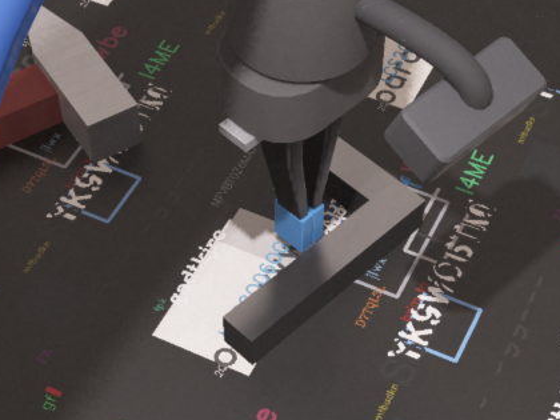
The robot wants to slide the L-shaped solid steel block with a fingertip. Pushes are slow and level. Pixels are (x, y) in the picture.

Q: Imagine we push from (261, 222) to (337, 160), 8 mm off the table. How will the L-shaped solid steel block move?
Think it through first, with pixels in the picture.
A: In the picture, it goes mostly right.
The center of mass is at (331, 235).
The push's line passes above the center of mass.
Pushing right, above the center of mass, turns it clockwise.
Answer: It slides, and turns clockwise by about 10° (seen from above).
